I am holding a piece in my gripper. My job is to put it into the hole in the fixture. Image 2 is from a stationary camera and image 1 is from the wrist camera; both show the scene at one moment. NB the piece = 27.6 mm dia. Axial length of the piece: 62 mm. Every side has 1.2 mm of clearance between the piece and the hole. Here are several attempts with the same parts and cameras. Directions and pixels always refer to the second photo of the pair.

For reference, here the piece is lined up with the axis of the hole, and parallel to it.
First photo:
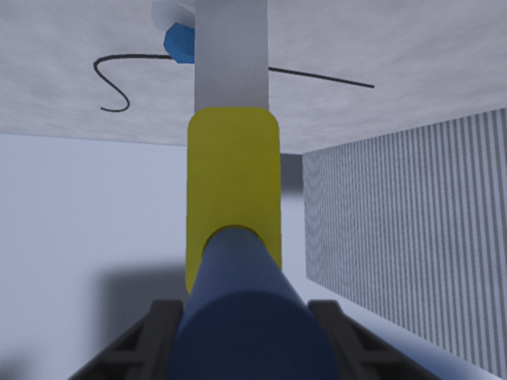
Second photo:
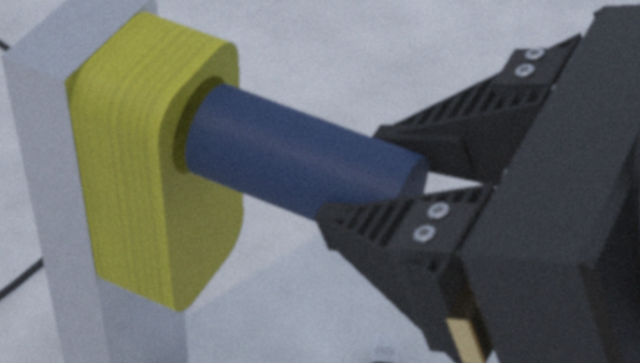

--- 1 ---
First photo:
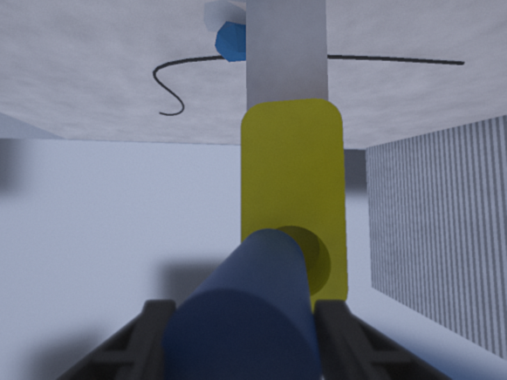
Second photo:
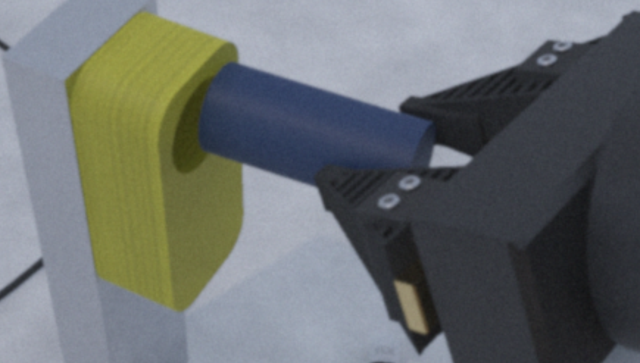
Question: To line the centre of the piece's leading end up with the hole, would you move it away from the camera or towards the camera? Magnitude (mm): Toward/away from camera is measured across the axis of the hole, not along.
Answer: 6.0 mm towards
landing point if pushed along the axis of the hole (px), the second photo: (217, 105)
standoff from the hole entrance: 1.1 mm

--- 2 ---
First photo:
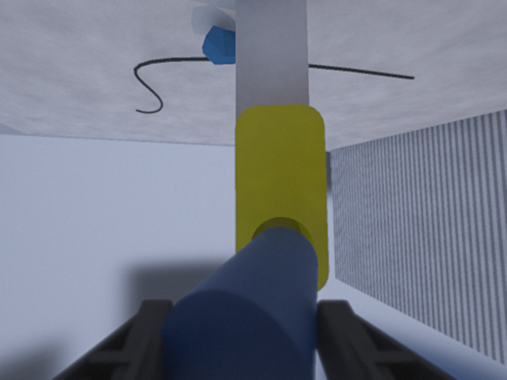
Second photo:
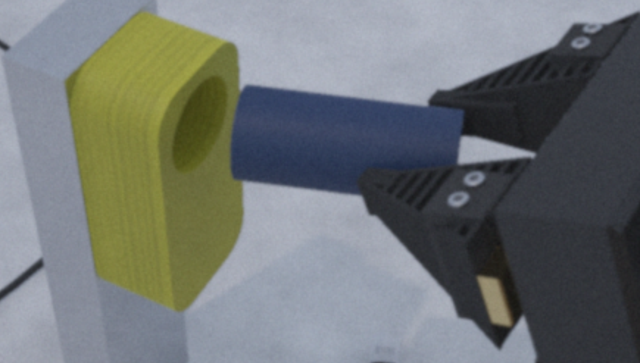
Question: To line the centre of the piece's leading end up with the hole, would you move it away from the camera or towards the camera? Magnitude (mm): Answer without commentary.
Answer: 0.2 mm towards
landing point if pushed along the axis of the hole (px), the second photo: (203, 117)
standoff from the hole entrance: 12.5 mm

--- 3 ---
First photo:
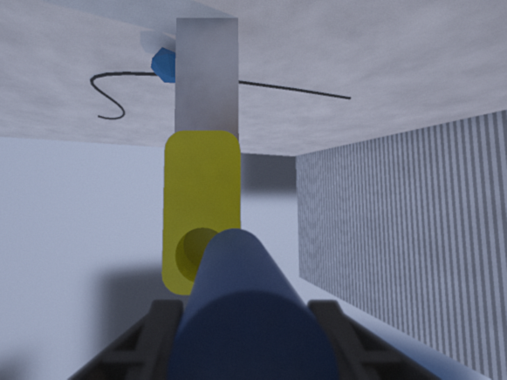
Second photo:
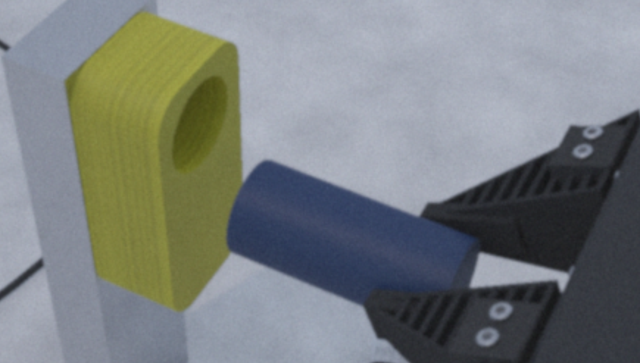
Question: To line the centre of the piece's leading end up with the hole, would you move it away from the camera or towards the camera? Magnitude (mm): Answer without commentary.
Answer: 6.9 mm away
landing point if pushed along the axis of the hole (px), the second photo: (170, 173)
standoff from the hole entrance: 26.3 mm
